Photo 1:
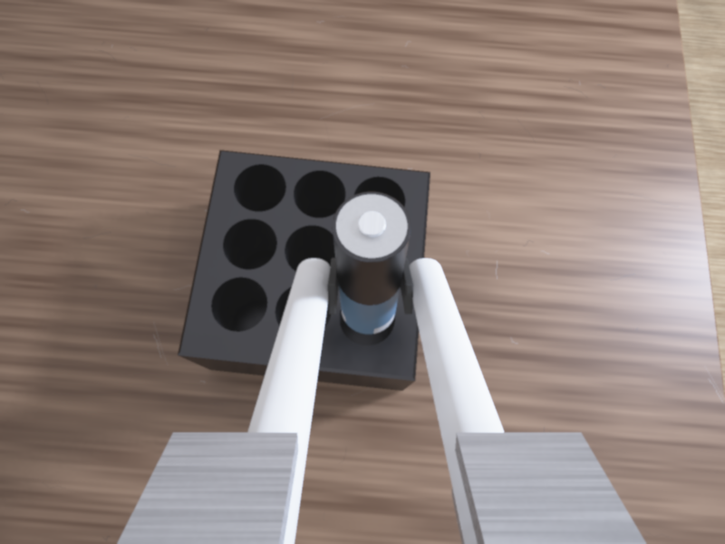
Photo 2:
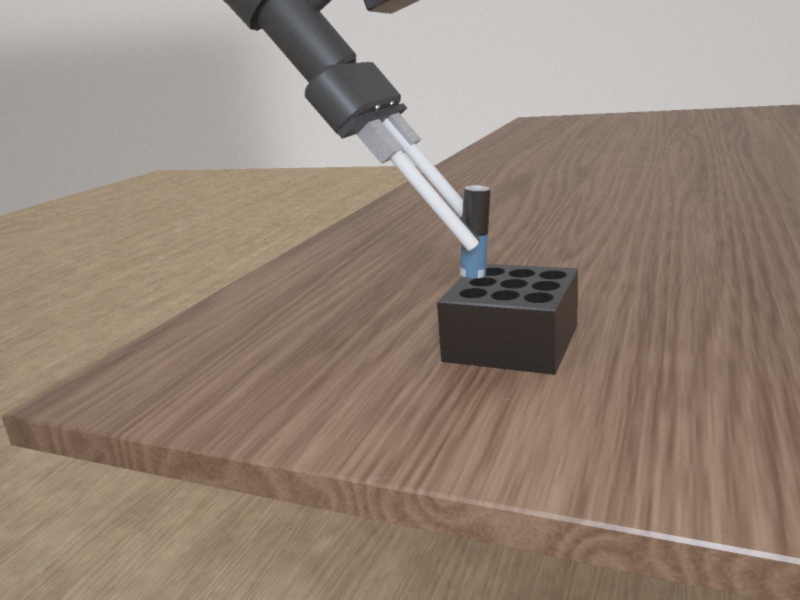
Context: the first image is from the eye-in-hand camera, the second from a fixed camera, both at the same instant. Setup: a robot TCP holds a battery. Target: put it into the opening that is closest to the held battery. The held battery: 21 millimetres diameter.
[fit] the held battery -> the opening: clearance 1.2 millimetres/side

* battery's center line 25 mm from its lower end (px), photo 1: [369, 285]
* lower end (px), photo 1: [368, 308]
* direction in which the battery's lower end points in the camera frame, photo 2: [-0.01, 0.93, 0.37]
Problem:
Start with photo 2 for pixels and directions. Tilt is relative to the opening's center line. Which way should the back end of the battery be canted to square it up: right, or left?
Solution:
It should be canted left.
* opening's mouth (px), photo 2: [473, 293]
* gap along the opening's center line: 1.63 cm
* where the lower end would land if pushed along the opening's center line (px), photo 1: [367, 316]
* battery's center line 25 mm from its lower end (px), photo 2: [474, 244]
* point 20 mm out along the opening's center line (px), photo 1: [368, 306]
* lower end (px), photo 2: [472, 274]
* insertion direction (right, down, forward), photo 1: [-0.02, 0.29, 0.96]
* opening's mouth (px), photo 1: [367, 317]
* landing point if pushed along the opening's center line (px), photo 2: [473, 293]
